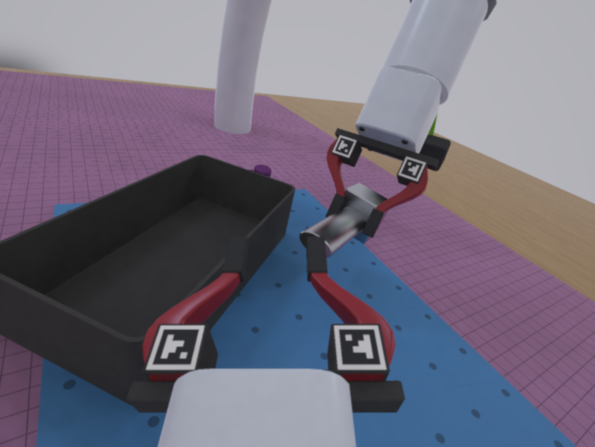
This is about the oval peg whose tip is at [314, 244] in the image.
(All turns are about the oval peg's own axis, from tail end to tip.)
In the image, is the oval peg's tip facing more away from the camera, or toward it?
Toward

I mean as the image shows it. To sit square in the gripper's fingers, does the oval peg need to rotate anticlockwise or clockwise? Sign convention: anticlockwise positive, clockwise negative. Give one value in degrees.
9

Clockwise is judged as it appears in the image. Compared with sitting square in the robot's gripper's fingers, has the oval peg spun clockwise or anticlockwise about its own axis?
Clockwise
